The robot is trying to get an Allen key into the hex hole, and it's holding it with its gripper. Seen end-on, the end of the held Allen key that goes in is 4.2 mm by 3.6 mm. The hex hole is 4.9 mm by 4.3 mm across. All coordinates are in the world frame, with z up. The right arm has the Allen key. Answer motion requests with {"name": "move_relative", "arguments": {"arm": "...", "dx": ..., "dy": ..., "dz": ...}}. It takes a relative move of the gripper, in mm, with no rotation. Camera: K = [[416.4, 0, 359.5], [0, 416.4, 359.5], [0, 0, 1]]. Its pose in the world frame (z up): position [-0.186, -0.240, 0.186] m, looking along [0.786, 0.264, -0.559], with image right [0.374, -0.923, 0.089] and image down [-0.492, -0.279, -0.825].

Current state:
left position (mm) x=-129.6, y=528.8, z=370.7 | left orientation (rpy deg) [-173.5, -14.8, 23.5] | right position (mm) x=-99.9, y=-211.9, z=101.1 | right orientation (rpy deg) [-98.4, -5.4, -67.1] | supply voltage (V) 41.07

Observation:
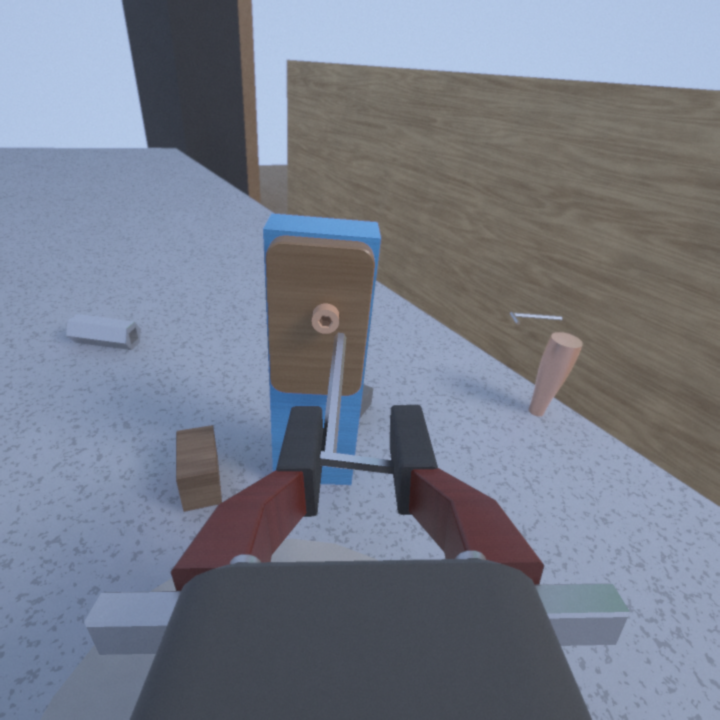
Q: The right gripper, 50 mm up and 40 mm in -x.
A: {"name": "move_relative", "arguments": {"arm": "right", "dx": -40.0, "dy": 0.0, "dz": 50.0}}

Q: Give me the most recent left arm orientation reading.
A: [-173.5, -14.8, 23.5]

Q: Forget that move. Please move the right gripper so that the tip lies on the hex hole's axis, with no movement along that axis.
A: {"name": "move_relative", "arguments": {"arm": "right", "dx": -2.3, "dy": 5.3, "dz": -1.2}}
